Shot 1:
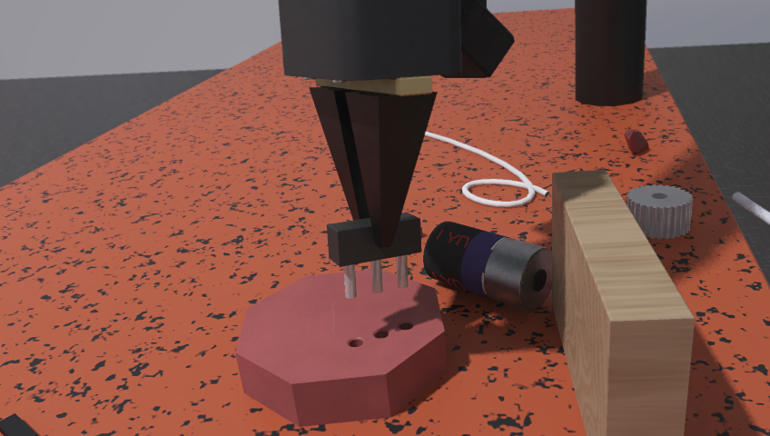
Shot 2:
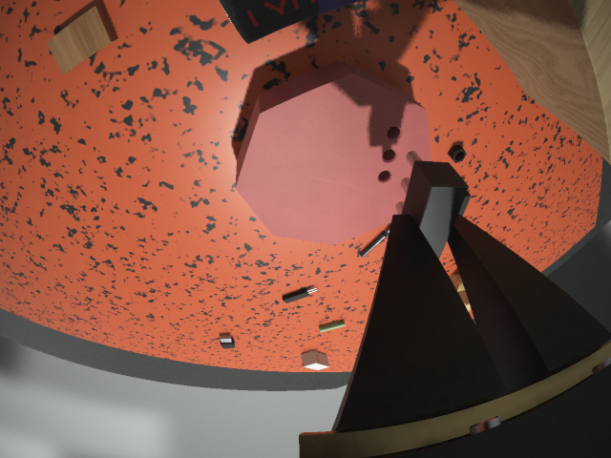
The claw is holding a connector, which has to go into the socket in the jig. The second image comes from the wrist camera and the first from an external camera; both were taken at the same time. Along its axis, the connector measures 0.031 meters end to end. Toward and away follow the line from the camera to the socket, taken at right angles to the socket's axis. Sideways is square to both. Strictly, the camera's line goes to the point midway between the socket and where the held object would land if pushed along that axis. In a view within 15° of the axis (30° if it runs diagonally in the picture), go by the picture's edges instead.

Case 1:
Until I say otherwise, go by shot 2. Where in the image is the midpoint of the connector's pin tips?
(406, 182)
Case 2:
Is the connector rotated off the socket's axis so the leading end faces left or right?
right
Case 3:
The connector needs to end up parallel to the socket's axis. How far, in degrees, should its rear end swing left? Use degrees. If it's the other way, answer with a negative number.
-2
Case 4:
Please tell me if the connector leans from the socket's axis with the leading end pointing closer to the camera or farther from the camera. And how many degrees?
farther, 10°
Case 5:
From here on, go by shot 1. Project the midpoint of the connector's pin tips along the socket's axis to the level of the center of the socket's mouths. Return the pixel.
(381, 331)
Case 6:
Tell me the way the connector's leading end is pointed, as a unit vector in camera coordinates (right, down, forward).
[0.05, 0.97, 0.25]
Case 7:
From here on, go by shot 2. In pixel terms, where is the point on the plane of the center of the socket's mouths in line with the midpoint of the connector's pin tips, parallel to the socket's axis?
(387, 154)
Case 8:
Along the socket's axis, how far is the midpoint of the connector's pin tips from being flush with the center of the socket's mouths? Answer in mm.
20.3 mm
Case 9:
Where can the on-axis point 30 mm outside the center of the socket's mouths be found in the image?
(417, 199)
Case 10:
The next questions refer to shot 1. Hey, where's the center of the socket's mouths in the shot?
(381, 333)
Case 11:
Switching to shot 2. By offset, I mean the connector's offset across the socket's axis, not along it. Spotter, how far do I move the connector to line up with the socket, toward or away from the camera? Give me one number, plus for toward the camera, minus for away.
-1.3 mm
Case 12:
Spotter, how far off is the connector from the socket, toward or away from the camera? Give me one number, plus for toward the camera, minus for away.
+1.3 mm
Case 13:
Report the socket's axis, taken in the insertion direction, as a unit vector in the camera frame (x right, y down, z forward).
[-0.16, -0.74, 0.66]
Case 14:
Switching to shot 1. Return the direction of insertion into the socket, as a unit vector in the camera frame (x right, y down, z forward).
[0.09, 0.91, 0.40]
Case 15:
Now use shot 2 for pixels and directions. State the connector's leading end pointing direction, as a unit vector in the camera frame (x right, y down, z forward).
[-0.03, -0.66, 0.75]
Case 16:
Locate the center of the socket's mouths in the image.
(389, 156)
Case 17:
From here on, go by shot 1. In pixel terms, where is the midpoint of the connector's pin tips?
(377, 291)
